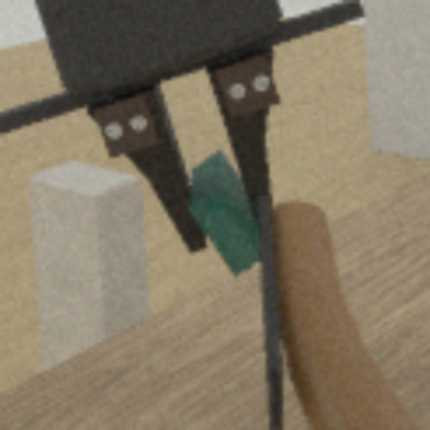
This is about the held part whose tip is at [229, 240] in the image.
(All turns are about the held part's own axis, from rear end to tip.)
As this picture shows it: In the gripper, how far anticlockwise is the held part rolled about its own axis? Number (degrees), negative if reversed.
16
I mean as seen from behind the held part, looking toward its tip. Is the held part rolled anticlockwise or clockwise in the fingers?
Clockwise
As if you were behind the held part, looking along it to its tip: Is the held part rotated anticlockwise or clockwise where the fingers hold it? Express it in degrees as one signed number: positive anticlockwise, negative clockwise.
-16
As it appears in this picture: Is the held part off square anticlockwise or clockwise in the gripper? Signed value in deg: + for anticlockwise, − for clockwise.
16
